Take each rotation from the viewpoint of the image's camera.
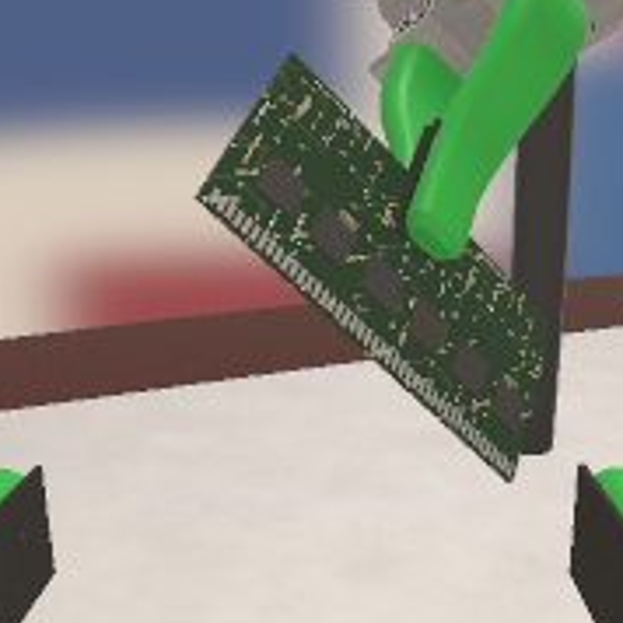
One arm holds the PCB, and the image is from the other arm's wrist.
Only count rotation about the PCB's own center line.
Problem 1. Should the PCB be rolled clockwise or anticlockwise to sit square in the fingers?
Anticlockwise

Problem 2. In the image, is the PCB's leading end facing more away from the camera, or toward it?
Toward

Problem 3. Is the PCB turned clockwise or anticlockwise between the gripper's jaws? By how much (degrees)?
3° clockwise
